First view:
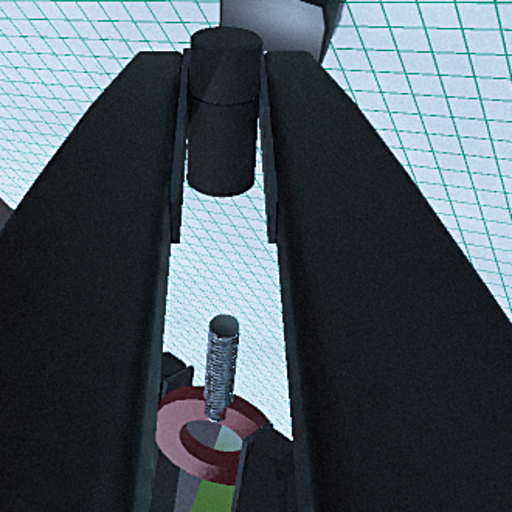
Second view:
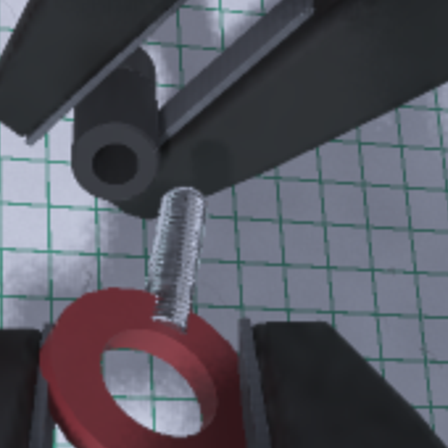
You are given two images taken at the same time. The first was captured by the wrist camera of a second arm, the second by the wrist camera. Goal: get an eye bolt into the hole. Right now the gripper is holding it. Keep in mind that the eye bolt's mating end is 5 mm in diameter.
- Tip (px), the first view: [224, 325]
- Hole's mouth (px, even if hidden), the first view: [220, 181]
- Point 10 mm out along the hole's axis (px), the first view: [218, 236]
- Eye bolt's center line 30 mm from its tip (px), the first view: [214, 445]
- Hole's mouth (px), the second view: [115, 164]
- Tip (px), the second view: [184, 204]
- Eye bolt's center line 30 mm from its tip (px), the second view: [148, 410]
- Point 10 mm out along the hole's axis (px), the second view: [114, 208]
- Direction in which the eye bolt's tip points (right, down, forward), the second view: [0.15, -0.71, 0.69]
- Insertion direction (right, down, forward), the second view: [0.01, -0.62, 0.79]
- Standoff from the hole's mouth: 19.6 mm
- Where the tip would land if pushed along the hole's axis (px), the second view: [178, 116]
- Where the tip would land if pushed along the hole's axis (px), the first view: [229, 214]

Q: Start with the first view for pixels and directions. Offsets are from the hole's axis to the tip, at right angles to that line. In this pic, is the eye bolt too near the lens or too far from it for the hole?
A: Too near

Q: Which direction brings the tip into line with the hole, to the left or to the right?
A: Left

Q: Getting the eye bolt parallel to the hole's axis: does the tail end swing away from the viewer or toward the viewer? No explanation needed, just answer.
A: Toward

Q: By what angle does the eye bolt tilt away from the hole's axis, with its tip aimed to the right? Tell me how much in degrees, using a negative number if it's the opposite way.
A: 1.5

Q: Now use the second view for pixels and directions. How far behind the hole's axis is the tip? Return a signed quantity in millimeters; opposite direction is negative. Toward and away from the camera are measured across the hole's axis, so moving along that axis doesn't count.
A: -6.1

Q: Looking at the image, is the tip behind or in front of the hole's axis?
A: In front
